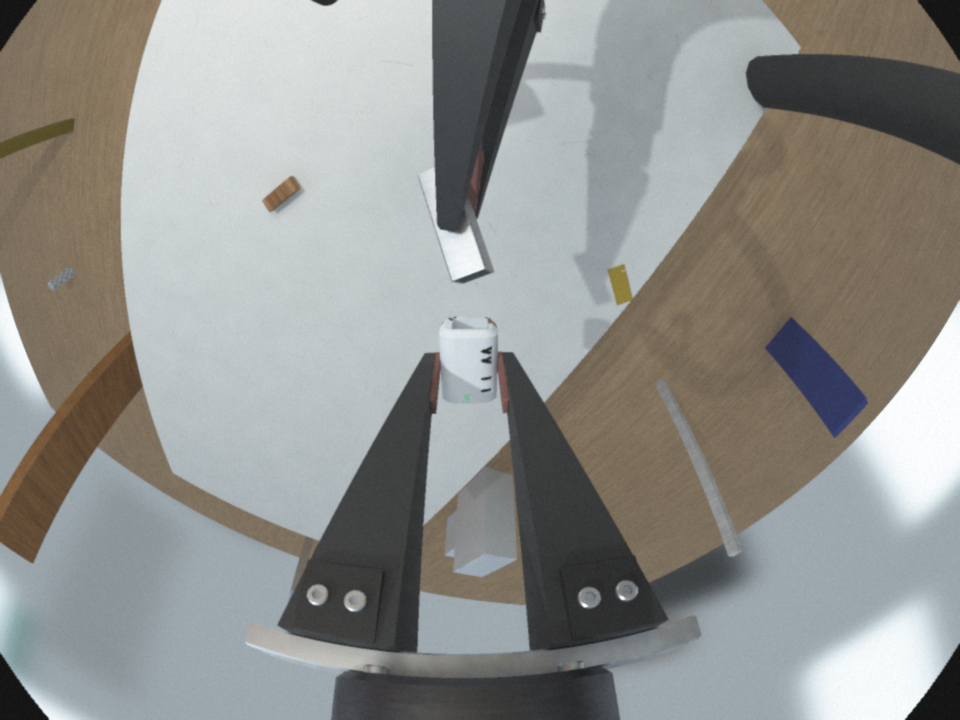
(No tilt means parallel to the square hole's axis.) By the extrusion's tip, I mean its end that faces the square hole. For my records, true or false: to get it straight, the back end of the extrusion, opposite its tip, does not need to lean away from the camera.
True
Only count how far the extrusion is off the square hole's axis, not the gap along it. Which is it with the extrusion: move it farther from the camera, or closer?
Move it farther from the camera, 3.5 mm.
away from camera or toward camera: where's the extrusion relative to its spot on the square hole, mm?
toward camera, 3.5 mm
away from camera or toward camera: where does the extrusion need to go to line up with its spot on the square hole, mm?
away from camera, 3.5 mm
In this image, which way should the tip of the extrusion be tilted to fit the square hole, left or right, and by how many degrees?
Left, 18 degrees
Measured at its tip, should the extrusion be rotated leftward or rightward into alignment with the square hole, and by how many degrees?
Leftward, 18°
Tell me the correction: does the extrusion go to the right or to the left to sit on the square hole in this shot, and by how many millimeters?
To the left, 1.5 millimeters
